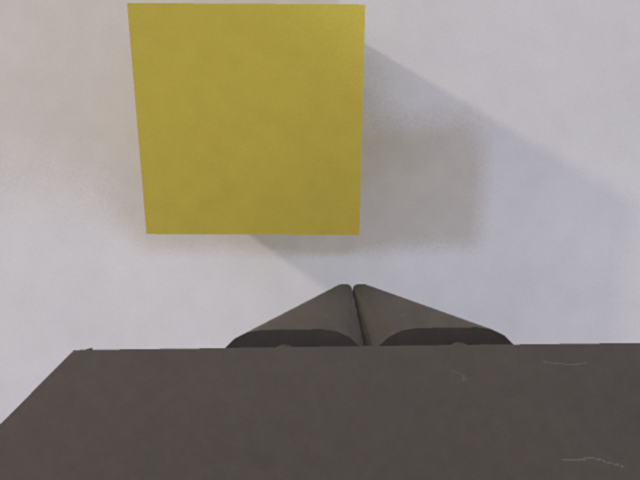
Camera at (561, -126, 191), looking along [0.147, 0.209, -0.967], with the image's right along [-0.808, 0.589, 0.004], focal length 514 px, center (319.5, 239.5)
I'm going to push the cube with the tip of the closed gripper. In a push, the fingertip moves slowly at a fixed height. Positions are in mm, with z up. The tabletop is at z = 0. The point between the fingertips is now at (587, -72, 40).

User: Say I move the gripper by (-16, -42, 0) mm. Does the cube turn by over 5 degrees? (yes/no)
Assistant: yes
